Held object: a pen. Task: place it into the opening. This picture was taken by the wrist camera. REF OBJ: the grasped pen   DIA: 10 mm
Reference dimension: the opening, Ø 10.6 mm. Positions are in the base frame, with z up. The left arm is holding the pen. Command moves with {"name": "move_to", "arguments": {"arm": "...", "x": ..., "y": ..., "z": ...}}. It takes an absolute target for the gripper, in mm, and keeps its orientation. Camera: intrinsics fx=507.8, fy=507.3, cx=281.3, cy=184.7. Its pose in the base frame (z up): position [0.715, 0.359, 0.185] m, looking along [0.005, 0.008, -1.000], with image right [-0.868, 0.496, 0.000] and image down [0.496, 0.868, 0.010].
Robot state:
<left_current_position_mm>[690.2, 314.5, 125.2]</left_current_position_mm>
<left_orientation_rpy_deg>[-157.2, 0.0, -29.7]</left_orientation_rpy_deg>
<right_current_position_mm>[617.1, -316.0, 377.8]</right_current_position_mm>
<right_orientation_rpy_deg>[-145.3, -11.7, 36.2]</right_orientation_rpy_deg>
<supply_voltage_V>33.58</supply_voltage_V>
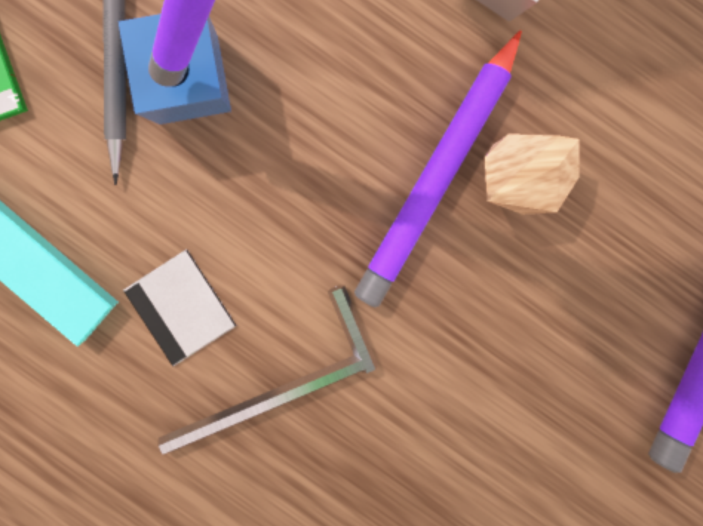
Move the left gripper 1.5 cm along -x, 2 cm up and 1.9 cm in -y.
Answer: {"name": "move_to", "arguments": {"arm": "left", "x": 675.2, "y": 295.5, "z": 145.2}}

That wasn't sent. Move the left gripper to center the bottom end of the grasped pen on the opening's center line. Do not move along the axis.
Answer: {"name": "move_to", "arguments": {"arm": "left", "x": 689.2, "y": 311.9, "z": 125.2}}
